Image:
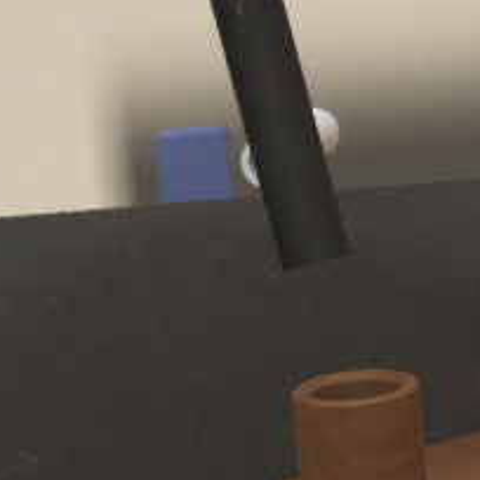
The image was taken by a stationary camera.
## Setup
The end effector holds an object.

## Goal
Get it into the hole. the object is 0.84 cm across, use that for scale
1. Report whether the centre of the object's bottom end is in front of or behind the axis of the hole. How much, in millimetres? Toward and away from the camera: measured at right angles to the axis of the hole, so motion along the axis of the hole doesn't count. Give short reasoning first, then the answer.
Bottom at [316, 262], hole at [355, 385]
Gap along the axis ≈ 13.6 mm
Pushed straight in, it lands at [327, 374]
Its miss has a component of 13.3 px away from the viewer
Scale that way ≈ 2.14 px/mm
Offset = 13.3 / 2.14 = 6.2 mm
Final answer: behind, 6.2 mm
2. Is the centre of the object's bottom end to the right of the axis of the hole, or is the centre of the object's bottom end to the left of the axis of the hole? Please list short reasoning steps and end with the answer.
Bottom at [316, 262], hole at [355, 385]
Gap along the axis ≈ 13.6 mm
Pushed straight in, it lands at [327, 374]
Its miss has a component of 27.3 px to the left
Scale that way ≈ 8.56 px/mm
Offset = 27.3 / 8.56 = 3.2 mm
Final answer: left
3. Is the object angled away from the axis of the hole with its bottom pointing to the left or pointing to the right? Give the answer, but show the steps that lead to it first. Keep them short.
Bottom at [316, 262]
30 mm back along its center line: [250, 16]
If it were straight, that would be at [292, 7]
The difference has a component of 42.8 px to the left
At about 8.63 px/mm, that's 42.8 / 8.63 = 5.0 mm
Its rear end leans asin(5.0 / 30) = 10° that way, so its bottom points to the right
Final answer: right
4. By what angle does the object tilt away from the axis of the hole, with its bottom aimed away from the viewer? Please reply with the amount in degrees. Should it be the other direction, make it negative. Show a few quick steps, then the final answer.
If it were straight, the object would be seen about 79° from end-on
It's seen about 89° from end-on
Its rear end leans 89 - 79 = 10° away from the viewer, so its bottom points toward the viewer
Final answer: -10
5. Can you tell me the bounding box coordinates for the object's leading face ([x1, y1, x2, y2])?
[282, 253, 350, 272]
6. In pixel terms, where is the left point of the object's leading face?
[282, 272]
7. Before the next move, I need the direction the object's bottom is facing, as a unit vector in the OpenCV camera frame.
[0.26, 0.97, 0.00]
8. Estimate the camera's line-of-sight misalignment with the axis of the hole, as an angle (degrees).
75°
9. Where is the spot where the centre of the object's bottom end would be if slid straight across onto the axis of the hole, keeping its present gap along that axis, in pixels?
[344, 270]
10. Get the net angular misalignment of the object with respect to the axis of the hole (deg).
14°
